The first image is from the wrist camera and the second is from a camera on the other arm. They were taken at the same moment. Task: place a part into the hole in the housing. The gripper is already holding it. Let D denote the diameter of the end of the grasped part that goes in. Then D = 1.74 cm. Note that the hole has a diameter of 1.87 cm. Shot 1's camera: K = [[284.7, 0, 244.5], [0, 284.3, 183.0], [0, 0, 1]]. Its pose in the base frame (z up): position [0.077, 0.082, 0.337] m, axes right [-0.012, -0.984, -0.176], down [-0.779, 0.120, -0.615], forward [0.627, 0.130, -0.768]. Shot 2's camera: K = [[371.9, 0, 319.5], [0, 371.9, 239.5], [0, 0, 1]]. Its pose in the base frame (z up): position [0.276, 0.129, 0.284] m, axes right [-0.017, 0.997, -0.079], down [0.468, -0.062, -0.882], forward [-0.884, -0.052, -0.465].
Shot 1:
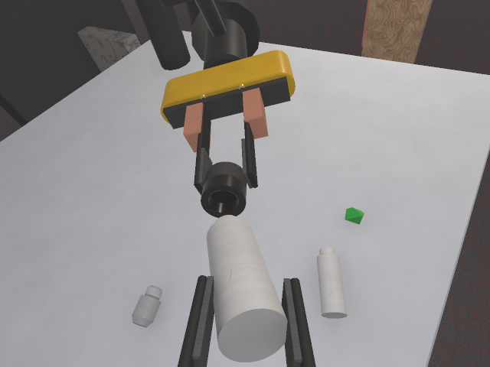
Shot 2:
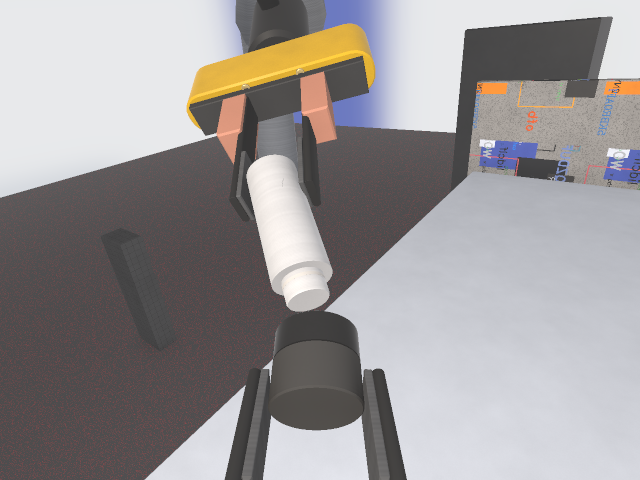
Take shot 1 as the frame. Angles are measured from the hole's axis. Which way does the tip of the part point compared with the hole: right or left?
Left
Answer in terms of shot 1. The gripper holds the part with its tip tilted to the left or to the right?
The tip is tilted to the left.
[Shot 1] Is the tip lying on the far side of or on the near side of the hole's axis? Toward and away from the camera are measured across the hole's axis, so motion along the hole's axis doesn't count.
Far side
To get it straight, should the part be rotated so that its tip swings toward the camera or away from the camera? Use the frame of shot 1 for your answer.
Toward the camera
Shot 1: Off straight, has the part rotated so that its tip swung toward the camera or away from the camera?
Away from the camera
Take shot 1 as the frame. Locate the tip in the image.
[227, 227]
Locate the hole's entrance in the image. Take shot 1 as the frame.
[223, 203]
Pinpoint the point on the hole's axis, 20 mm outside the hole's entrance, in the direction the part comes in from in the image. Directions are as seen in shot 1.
[220, 226]
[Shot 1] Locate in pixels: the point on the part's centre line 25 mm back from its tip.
[233, 253]
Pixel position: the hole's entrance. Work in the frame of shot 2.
[316, 335]
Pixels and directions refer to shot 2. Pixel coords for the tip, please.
[308, 300]
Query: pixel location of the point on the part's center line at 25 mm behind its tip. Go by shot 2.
[293, 249]
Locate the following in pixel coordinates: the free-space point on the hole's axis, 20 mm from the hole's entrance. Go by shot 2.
[317, 291]
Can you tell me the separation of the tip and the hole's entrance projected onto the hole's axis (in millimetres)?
18.2
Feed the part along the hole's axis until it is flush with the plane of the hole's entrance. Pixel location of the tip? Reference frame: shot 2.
[307, 341]
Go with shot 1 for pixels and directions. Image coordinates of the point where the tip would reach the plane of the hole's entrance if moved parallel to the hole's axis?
[229, 206]
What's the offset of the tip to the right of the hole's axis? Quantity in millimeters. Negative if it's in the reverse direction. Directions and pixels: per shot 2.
-3.1
